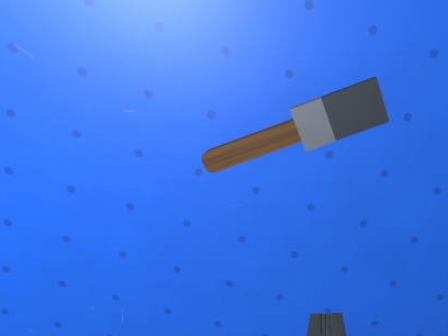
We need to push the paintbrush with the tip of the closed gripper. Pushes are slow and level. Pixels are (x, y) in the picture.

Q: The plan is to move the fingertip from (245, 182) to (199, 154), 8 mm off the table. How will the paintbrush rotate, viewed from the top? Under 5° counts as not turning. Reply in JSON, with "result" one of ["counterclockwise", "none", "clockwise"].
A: {"result": "clockwise"}
